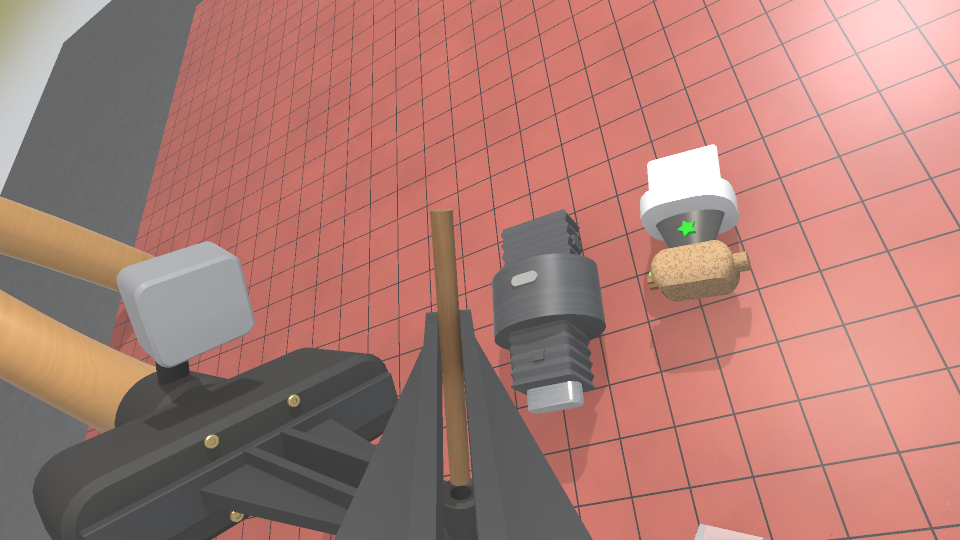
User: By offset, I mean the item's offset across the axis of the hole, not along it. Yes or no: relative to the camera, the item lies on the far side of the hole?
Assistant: No
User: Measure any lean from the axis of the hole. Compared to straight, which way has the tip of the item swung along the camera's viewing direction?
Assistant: Toward the camera
